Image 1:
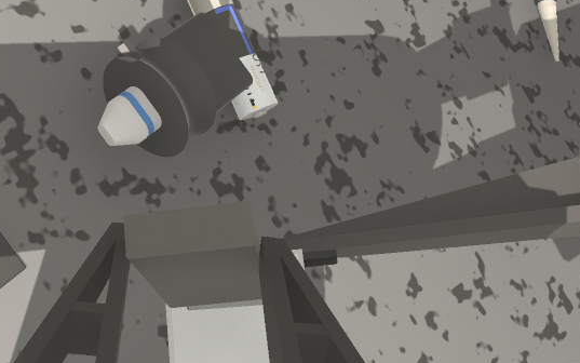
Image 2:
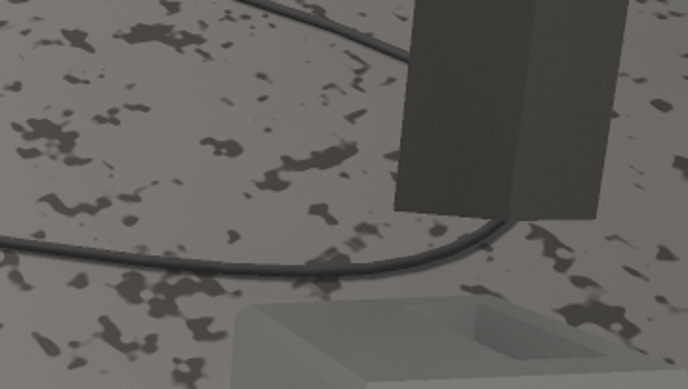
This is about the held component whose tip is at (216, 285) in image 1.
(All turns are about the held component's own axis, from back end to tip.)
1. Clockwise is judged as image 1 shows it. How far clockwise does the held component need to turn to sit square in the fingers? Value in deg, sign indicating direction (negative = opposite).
9.6
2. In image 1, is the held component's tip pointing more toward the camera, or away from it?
Away
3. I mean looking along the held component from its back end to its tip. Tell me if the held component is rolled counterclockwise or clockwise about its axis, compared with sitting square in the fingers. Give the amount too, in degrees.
9.6° counterclockwise
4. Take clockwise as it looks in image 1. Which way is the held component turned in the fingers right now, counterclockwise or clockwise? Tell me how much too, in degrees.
9.6° counterclockwise
